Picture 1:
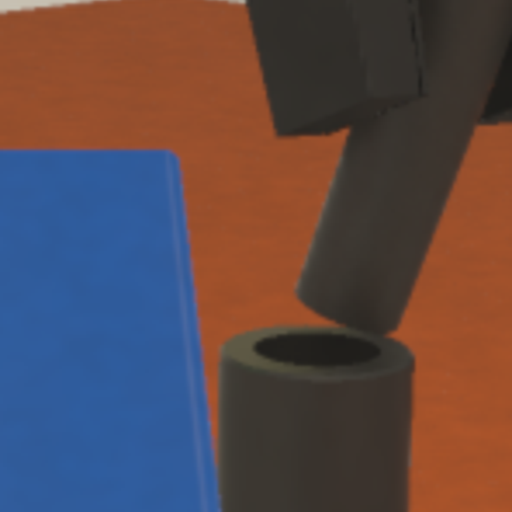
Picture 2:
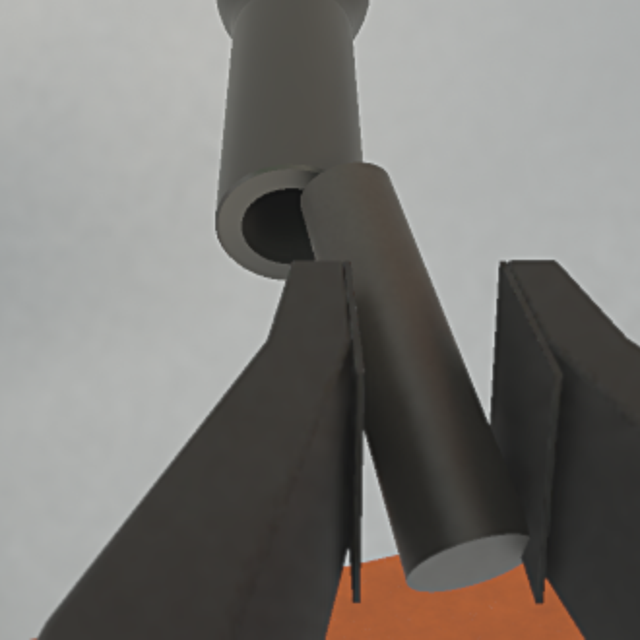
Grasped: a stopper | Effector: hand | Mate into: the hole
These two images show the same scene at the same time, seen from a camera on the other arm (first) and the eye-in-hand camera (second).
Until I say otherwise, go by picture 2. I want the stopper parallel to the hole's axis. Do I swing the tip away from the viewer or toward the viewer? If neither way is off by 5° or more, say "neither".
away

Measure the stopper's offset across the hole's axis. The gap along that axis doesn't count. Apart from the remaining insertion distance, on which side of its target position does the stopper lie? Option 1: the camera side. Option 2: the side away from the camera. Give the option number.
1

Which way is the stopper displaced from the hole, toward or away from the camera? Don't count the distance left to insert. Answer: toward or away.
toward

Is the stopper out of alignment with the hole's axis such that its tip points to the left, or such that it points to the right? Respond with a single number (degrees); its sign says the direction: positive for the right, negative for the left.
-13

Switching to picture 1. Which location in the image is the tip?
(347, 308)

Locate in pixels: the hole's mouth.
(316, 349)

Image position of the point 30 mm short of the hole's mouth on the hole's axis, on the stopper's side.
(326, 32)

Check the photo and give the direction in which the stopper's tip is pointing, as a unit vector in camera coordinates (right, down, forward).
[-0.31, 0.91, 0.28]

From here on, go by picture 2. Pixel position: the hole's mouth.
(291, 227)

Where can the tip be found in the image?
(345, 193)

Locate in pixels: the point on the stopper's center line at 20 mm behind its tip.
(395, 340)

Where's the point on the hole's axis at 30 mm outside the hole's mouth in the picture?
(290, 428)

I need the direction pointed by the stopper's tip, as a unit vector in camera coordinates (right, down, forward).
[-0.22, -0.74, 0.63]

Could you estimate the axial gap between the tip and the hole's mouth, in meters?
0.002

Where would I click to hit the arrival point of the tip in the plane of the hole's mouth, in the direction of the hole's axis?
(345, 183)

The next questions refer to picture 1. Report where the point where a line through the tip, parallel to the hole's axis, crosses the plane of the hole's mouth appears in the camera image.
(346, 326)

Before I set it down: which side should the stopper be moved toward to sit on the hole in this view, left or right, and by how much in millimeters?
Left, 3 millimeters
